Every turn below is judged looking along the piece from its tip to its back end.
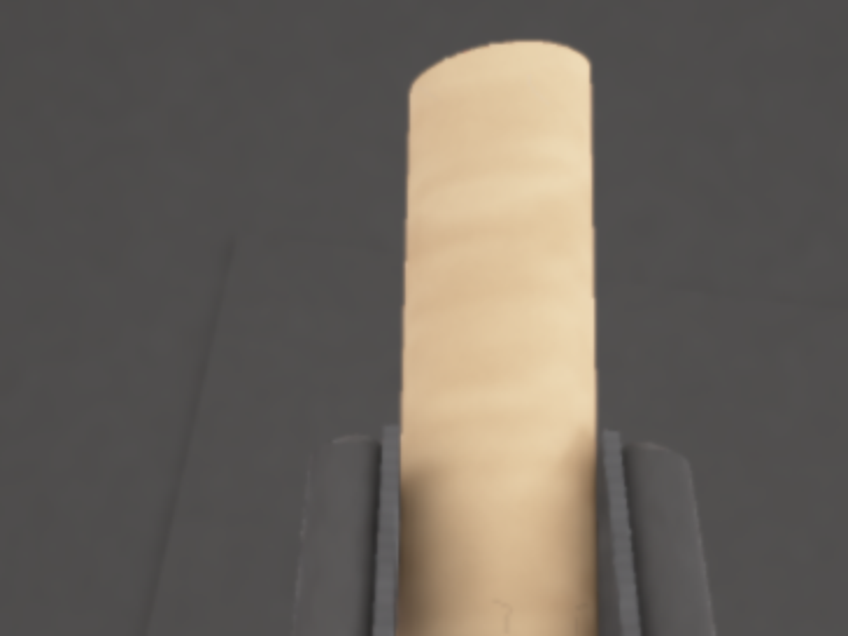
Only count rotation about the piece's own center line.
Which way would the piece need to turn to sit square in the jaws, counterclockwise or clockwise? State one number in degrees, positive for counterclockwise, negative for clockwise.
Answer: +22

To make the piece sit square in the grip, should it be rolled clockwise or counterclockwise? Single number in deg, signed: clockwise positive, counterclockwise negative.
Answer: -22
